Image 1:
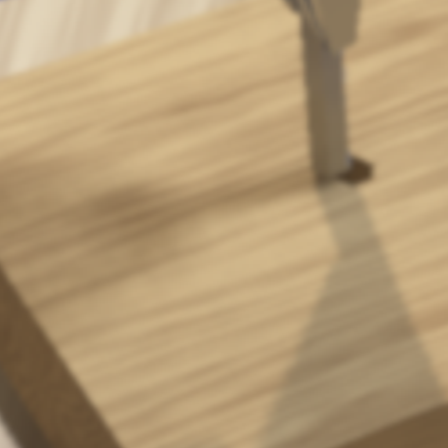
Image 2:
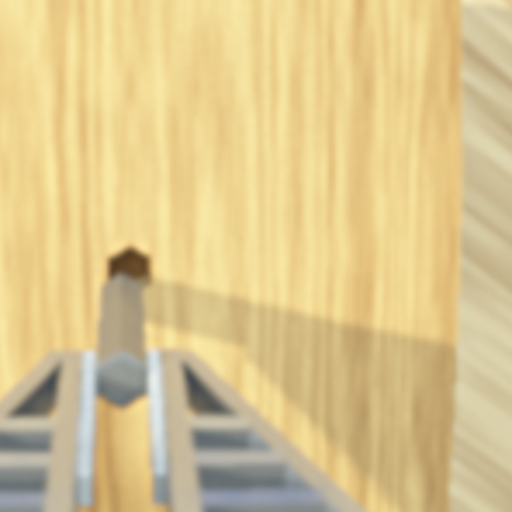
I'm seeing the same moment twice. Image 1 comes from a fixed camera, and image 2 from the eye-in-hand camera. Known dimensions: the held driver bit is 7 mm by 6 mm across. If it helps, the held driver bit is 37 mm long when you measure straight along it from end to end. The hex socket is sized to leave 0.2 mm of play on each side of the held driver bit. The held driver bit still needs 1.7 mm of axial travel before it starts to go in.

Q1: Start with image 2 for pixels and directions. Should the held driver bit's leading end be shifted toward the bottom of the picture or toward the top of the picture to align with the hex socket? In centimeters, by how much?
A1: 0.3 cm up

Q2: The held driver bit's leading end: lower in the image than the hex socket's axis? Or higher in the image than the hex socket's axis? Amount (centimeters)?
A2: 0.3 cm lower

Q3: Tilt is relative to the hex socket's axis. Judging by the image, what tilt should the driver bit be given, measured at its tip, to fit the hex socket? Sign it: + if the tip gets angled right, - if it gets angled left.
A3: -2°

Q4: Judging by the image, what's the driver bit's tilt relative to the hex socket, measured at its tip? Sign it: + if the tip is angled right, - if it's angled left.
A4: 2°

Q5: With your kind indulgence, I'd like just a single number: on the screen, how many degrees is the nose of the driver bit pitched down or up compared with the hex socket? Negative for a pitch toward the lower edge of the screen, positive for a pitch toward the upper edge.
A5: +5°

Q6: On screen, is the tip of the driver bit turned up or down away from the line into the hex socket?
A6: up
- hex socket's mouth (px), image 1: [353, 170]
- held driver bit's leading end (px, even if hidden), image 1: [330, 164]
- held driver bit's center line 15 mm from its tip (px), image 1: [325, 91]
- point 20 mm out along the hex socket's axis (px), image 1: [358, 72]
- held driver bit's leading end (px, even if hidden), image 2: [121, 296]
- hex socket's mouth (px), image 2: [130, 270]
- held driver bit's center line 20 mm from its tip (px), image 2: [121, 338]
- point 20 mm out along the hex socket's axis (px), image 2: [137, 296]
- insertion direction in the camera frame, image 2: [-0.03, -0.12, 0.99]
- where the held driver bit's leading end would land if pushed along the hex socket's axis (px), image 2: [121, 294]
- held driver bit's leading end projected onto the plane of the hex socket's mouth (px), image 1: [330, 172]
